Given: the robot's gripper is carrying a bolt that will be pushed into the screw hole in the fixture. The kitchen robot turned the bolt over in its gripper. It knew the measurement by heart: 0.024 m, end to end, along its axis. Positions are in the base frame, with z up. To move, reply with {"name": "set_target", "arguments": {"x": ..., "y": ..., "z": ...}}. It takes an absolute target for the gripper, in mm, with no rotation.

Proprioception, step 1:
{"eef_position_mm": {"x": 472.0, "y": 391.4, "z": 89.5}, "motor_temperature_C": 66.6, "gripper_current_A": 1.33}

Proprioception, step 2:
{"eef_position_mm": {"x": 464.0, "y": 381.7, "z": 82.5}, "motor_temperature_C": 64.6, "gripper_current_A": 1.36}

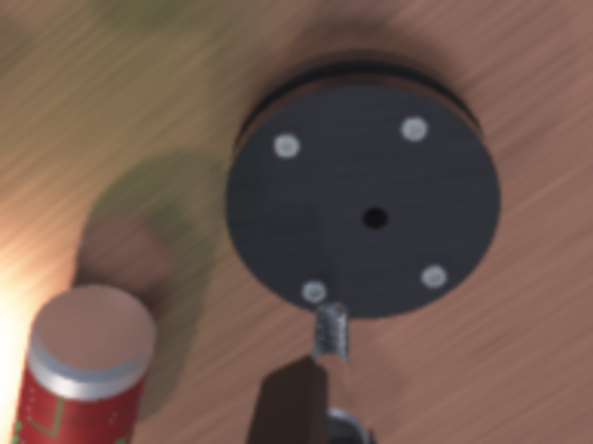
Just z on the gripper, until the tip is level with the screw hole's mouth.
{"name": "set_target", "arguments": {"x": 464.0, "y": 381.7, "z": 27.5}}

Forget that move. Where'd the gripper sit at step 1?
{"x": 472.0, "y": 391.4, "z": 89.5}

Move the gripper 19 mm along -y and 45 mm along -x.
{"name": "set_target", "arguments": {"x": 419.0, "y": 362.7, "z": 82.5}}
